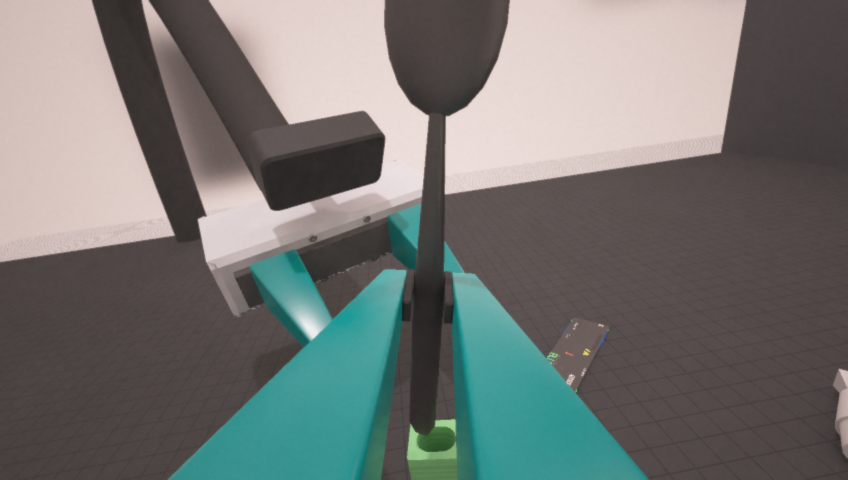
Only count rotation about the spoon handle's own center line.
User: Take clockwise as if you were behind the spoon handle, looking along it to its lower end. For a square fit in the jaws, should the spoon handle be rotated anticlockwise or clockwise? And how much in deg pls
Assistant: anticlockwise, 22 deg
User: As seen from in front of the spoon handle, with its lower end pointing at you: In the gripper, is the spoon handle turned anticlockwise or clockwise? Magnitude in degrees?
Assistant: anticlockwise, 22 deg
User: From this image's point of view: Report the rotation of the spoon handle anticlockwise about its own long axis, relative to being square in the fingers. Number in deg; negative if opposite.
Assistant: -22
